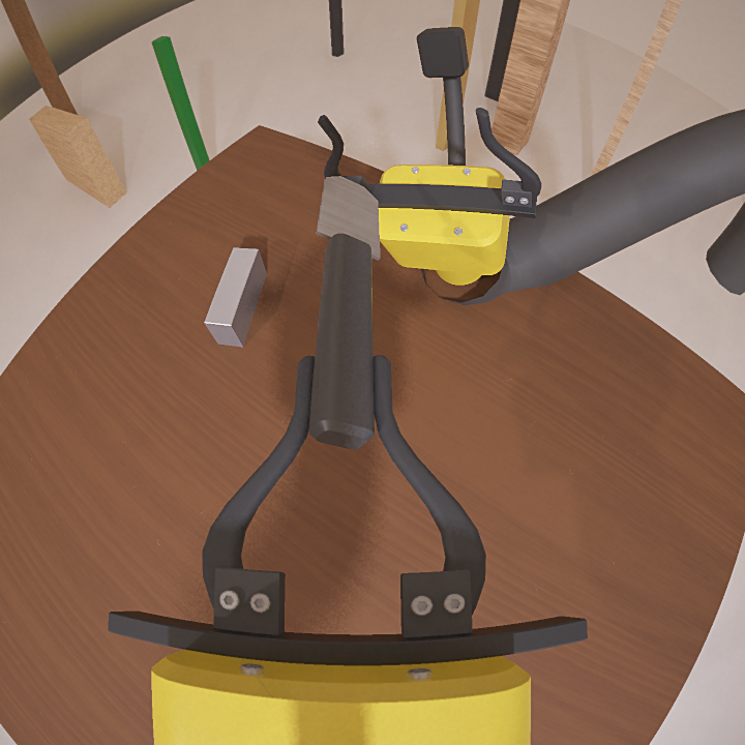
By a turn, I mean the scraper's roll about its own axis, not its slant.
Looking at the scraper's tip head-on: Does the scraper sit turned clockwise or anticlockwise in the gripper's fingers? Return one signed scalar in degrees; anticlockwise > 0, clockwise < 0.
+30
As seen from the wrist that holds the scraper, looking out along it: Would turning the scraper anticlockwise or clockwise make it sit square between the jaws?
anticlockwise
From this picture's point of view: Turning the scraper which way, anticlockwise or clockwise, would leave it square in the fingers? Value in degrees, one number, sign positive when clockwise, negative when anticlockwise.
-30
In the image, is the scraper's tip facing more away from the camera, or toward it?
away
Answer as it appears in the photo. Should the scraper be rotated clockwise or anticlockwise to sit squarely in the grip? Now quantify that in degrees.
anticlockwise, 30°
